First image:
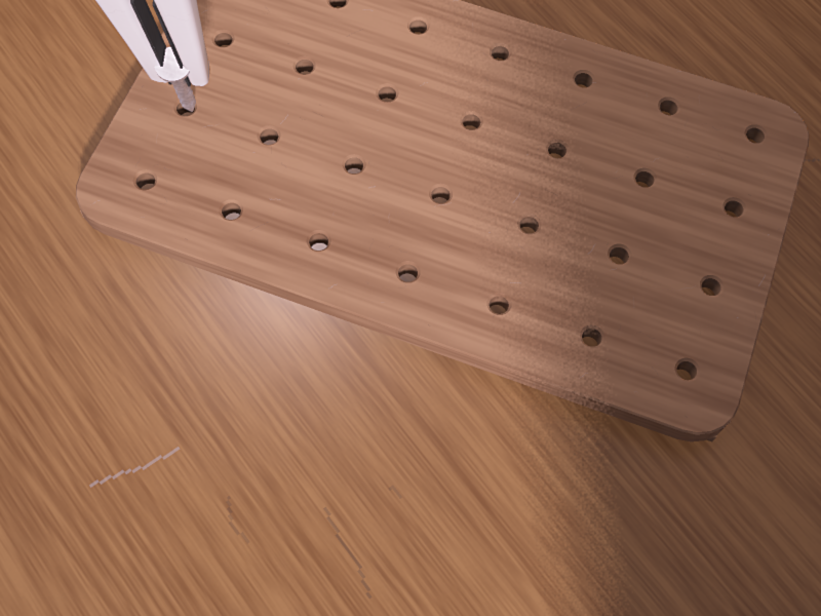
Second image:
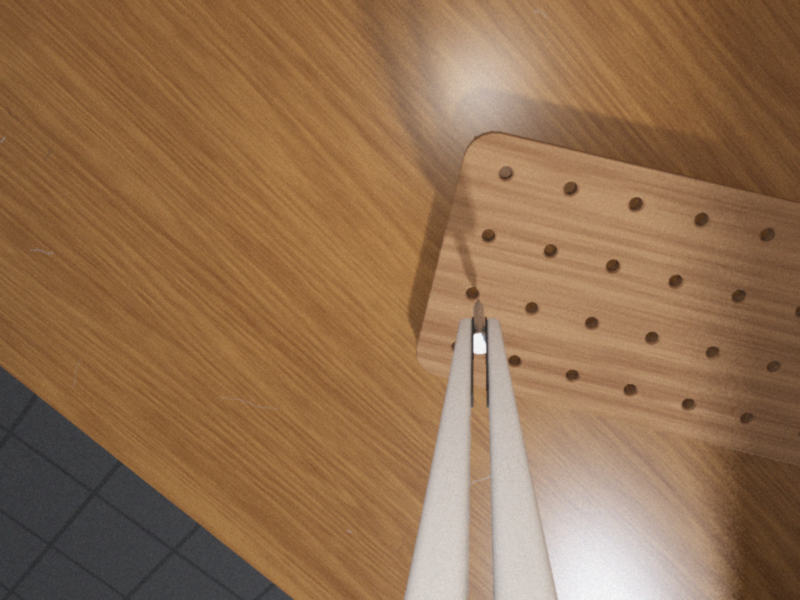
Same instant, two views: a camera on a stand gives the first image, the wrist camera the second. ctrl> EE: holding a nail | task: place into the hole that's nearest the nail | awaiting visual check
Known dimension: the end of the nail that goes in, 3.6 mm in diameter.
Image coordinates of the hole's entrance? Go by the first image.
(185, 107)
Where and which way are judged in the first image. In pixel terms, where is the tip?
(192, 110)
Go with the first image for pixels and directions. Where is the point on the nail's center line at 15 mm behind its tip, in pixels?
(181, 84)
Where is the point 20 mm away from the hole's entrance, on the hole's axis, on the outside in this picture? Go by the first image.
(171, 55)
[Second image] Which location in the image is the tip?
(478, 299)
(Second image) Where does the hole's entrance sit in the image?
(472, 293)
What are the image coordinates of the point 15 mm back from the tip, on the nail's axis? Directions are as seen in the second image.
(479, 323)
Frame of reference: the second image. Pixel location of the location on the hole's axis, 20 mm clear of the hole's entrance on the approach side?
(471, 314)
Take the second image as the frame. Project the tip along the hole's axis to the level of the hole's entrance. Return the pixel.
(478, 298)
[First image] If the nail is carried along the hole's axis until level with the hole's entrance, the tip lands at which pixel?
(192, 114)
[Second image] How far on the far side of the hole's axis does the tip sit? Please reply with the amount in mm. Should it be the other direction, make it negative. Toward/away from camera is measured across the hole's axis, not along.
1.7
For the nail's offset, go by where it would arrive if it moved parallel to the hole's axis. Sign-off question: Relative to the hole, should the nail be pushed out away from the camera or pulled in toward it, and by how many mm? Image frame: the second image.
In toward the camera, 1.7 mm
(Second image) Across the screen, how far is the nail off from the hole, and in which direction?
2.2 mm to the right
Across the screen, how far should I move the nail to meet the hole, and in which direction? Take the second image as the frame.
2.2 mm to the left
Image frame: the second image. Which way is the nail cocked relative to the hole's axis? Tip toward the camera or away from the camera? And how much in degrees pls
toward, 12°
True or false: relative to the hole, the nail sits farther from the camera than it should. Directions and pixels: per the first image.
False
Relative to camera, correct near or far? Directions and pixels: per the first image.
Far
